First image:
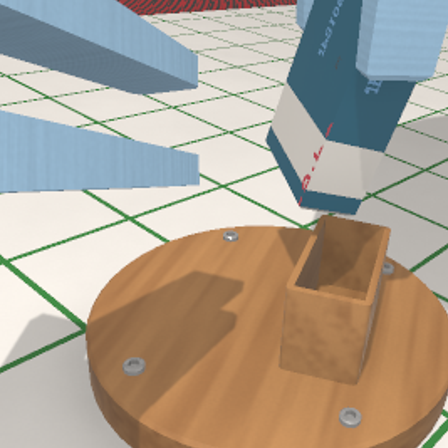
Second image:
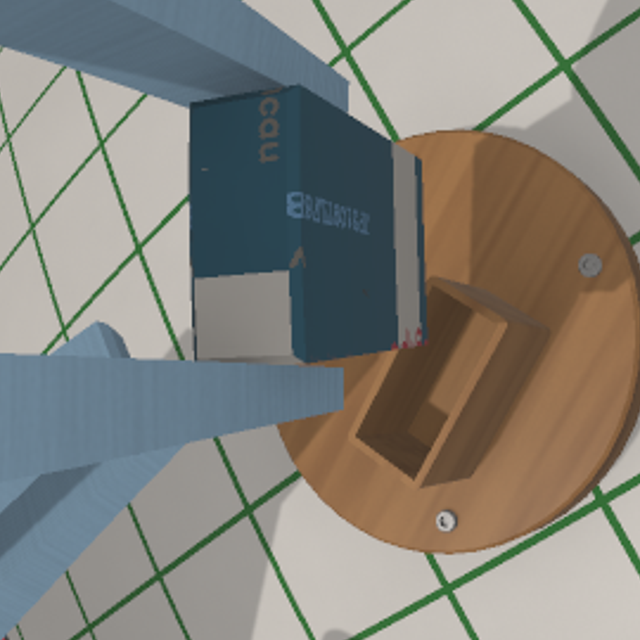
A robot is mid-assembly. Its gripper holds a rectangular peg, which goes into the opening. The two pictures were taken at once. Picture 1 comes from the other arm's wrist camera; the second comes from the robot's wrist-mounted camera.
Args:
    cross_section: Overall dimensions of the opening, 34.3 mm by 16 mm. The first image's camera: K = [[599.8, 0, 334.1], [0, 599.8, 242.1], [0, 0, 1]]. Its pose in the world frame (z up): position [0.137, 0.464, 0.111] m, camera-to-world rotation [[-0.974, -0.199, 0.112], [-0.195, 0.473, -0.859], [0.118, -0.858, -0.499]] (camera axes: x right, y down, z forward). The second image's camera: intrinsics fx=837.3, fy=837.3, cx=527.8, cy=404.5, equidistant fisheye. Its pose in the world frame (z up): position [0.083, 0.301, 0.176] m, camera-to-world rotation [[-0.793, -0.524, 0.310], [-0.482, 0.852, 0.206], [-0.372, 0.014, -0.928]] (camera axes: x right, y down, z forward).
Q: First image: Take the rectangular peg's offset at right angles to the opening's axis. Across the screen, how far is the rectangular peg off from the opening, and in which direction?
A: 11.8 mm to the left

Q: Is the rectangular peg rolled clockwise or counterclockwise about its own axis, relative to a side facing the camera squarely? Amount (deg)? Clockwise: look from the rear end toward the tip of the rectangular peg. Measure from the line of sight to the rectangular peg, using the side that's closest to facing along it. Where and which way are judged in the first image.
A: counterclockwise, 27.1°

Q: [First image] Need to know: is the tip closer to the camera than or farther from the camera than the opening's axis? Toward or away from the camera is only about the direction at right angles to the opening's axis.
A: farther

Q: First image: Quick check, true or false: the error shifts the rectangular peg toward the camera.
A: False

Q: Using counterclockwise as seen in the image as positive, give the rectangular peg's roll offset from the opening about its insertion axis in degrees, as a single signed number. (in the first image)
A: 31.8

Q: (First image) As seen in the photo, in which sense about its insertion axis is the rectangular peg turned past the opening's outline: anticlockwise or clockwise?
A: anticlockwise

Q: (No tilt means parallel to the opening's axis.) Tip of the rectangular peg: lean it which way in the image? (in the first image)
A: Right

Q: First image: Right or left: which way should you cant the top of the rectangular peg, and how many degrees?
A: Left, 14.5 degrees
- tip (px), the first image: (306, 179)
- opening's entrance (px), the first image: (343, 254)
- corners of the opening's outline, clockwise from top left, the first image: (326, 217), (384, 229), (365, 300), (294, 285)
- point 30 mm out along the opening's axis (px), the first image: (360, 138)
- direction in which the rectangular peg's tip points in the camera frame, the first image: [-0.36, 0.80, 0.48]
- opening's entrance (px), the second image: (423, 383)
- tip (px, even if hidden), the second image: (385, 254)
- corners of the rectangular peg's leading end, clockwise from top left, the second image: (350, 174), (417, 168), (423, 338), (355, 340)
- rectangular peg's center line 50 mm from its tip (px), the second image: (266, 231)
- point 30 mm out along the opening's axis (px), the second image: (332, 381)
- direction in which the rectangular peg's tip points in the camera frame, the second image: [0.15, -0.11, 0.98]
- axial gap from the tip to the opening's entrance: 9.2 mm
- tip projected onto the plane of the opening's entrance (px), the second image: (410, 261)
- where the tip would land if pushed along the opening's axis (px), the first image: (303, 210)
